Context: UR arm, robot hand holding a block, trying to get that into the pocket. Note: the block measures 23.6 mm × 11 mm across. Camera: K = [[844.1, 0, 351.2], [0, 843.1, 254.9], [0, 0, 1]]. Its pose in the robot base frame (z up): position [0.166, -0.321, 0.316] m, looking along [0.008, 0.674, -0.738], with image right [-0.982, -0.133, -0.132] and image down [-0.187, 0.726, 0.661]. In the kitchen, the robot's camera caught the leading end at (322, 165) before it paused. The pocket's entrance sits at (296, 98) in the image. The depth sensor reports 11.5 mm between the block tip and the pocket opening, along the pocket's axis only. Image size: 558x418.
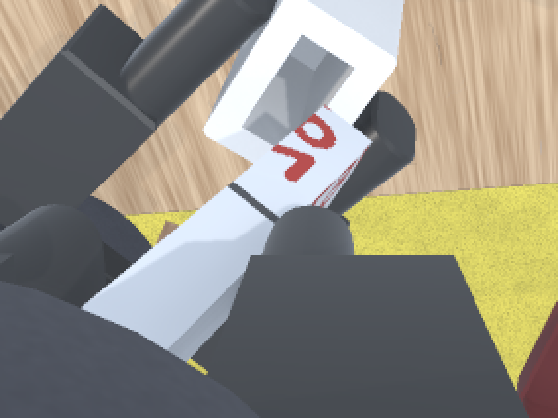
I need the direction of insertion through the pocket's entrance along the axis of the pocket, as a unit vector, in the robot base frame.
[0.03, 0.06, -1.00]
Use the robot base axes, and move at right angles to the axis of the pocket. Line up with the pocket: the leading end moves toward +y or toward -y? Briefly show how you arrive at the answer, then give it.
Move to the right ≈ -8.2 mm, along [-0.99, 0.11, -0.03]
Move away from the viewer ≈ -6.1 mm, along [0.11, 0.99, 0.06]
y: -8.2 × 0.11 + -6.1 × 0.99 = -6.9 mm
=> -y
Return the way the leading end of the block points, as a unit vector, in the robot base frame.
[-0.30, 0.10, -0.95]
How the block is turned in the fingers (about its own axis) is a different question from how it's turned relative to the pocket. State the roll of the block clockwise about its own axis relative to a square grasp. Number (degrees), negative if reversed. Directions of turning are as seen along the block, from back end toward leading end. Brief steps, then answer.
Across its leading end, its midline runs from (303, 150) to (341, 179)
Square in the fingers, that would run from (300, 160) to (344, 169)
So it's rolled about 30° clockwise
=> 30
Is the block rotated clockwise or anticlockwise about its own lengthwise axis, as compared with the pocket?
anticlockwise
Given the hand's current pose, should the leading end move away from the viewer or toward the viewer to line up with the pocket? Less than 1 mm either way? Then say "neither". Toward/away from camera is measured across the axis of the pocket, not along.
toward
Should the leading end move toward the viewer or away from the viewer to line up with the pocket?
toward
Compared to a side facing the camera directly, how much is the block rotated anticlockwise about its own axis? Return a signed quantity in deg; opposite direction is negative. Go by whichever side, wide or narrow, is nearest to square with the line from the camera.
11
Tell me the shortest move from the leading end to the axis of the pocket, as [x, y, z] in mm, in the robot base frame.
[7.4, -6.9, -0.2]
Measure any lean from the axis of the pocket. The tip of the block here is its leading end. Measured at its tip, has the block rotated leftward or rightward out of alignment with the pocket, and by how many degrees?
Rightward, 19°
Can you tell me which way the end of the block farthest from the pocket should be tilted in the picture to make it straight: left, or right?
Right
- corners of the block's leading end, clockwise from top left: (328, 109), (368, 140), (316, 216), (280, 187)
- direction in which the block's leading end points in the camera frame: [0.41, -0.50, 0.77]
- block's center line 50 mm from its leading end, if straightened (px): (281, 349)
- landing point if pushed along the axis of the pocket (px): (329, 134)
